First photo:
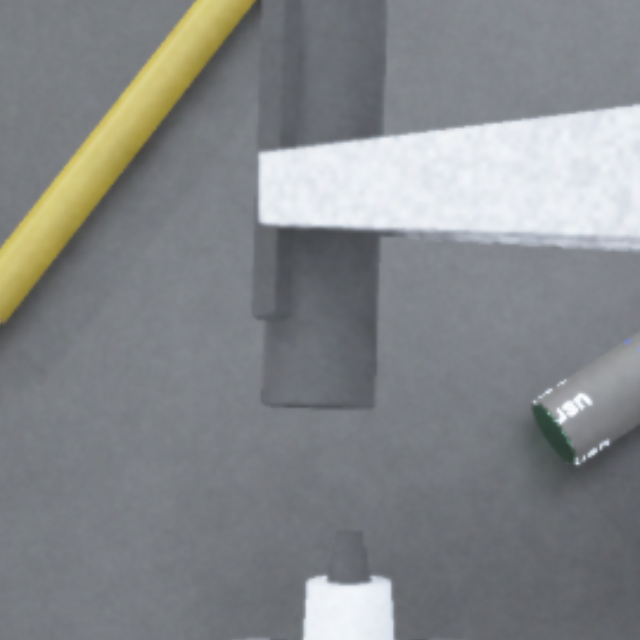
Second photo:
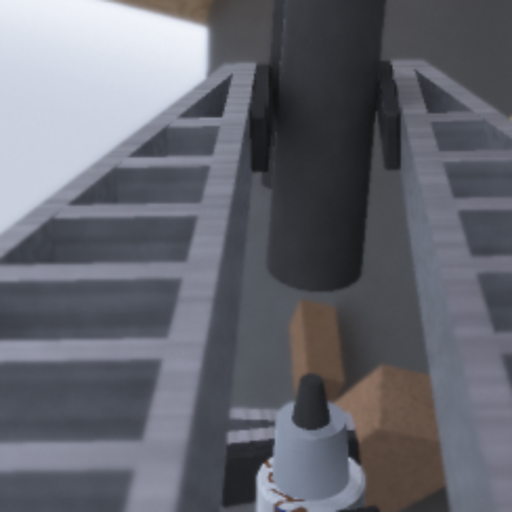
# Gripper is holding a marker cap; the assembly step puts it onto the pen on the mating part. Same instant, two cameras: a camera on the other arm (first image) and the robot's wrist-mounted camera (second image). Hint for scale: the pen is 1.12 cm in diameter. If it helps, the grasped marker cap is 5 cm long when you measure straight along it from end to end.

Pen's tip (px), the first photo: (348, 532)
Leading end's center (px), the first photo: (318, 407)
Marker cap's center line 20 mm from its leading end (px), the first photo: (323, 242)
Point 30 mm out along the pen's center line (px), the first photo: (348, 283)
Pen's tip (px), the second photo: (311, 379)
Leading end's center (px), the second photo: (313, 268)
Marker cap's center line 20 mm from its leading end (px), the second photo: (324, 137)
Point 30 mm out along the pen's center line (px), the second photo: (311, 180)
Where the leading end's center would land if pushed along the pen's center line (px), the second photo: (313, 365)
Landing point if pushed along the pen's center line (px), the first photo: (318, 531)
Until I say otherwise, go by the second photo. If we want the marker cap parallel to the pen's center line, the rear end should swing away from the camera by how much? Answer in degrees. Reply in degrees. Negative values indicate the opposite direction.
1
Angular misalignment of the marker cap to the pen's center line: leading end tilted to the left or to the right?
Left
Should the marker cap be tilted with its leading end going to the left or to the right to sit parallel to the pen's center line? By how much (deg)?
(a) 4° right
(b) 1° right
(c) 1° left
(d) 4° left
a
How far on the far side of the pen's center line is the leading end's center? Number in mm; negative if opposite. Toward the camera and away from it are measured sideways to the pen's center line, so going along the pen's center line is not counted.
3.8
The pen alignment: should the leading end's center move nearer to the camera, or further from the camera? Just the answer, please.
Nearer
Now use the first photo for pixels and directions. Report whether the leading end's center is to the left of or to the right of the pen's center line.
Left
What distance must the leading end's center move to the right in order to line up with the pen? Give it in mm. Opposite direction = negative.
3.7
